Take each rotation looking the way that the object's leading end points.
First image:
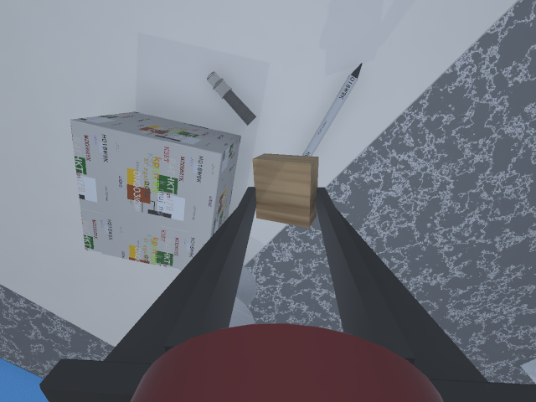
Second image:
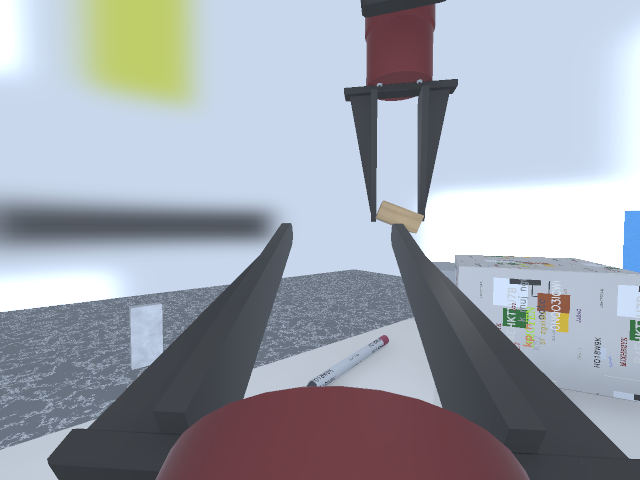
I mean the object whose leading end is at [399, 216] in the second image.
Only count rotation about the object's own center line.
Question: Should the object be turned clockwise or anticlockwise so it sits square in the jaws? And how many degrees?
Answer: 22 degrees clockwise
